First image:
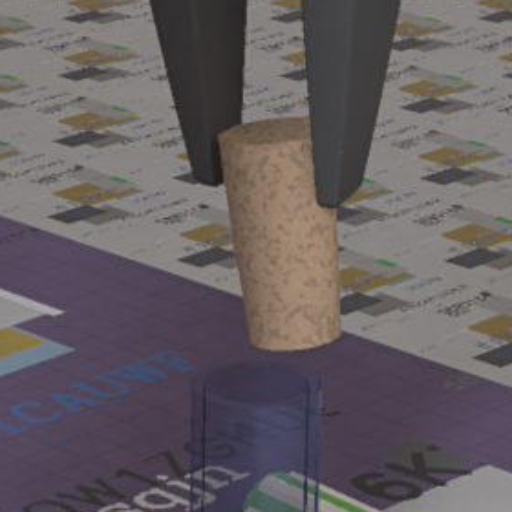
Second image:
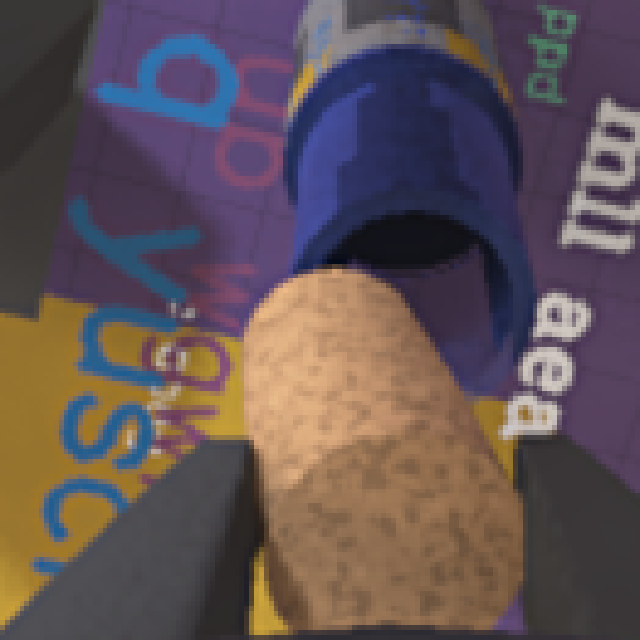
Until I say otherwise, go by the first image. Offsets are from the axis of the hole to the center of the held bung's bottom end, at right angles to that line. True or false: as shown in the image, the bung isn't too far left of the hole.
True
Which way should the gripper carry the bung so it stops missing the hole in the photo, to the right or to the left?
It should carry it to the left.
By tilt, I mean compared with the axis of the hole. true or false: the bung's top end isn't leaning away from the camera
false
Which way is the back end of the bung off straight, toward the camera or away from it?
Away from the camera, by 4°.
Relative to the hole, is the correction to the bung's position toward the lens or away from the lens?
Away from the lens
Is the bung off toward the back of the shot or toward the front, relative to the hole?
Toward the front
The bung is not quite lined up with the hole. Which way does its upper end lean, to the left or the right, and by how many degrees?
To the left, 7°
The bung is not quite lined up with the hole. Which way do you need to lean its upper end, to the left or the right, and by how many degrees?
To the right, 7°
